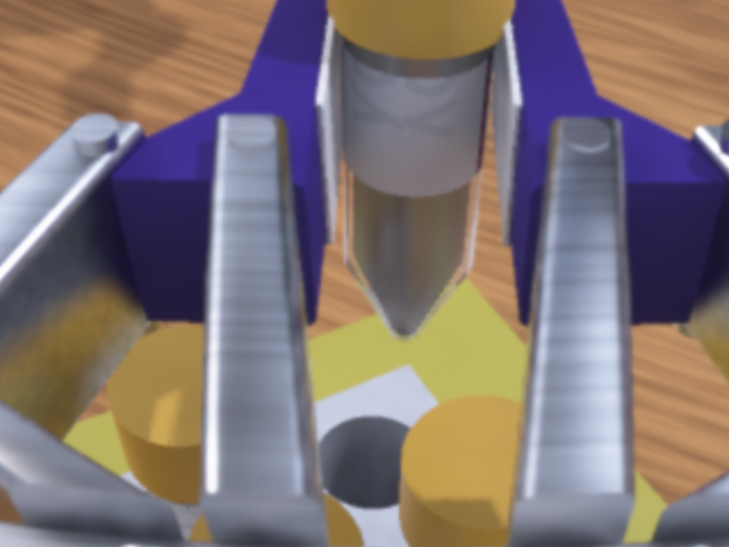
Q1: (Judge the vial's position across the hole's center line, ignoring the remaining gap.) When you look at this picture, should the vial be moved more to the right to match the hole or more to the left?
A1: left
